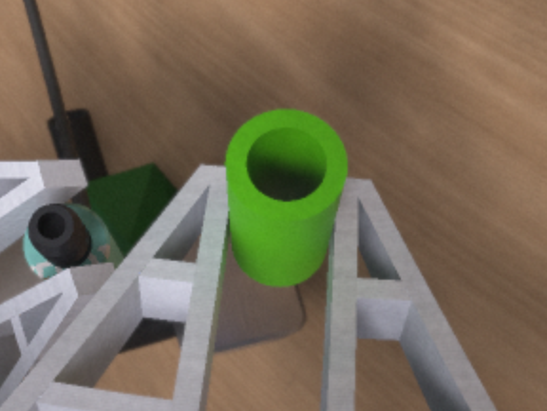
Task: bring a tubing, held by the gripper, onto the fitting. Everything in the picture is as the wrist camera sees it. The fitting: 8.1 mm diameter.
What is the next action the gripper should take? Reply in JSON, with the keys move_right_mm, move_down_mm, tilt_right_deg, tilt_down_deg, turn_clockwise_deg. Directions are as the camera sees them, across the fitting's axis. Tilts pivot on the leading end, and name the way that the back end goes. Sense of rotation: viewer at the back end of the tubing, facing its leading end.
{"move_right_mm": -31.8, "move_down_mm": -1.6, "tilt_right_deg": 2, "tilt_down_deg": 5, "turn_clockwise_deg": 0}
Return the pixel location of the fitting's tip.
(51, 225)
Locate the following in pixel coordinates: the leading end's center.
(279, 241)
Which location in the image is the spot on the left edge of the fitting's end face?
(29, 223)
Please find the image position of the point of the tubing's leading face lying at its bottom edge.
(279, 287)
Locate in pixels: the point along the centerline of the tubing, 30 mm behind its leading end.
(286, 166)
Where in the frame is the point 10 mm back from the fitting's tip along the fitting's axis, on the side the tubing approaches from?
(39, 210)
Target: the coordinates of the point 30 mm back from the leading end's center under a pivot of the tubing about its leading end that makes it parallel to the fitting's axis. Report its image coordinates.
(295, 190)
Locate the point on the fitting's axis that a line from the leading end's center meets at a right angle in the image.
(45, 218)
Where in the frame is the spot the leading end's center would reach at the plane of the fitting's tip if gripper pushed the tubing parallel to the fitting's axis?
(277, 248)
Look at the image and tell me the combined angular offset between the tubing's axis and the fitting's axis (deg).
6°
